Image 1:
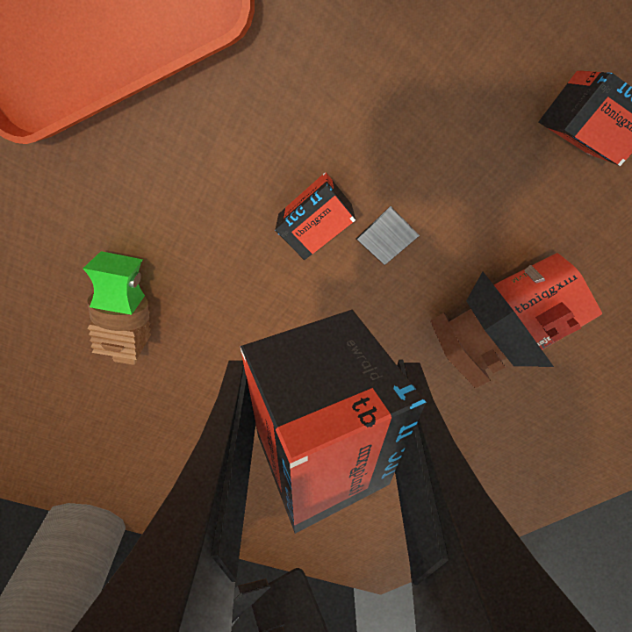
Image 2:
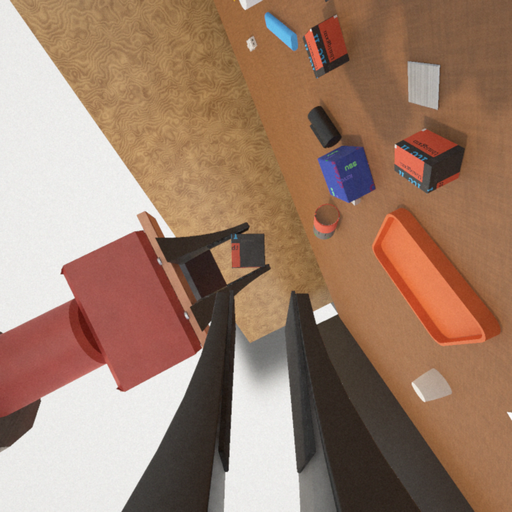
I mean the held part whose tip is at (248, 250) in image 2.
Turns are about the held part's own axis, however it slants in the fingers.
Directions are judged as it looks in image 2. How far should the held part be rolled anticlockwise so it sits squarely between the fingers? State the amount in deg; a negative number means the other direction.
25
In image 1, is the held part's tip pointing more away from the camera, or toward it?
away
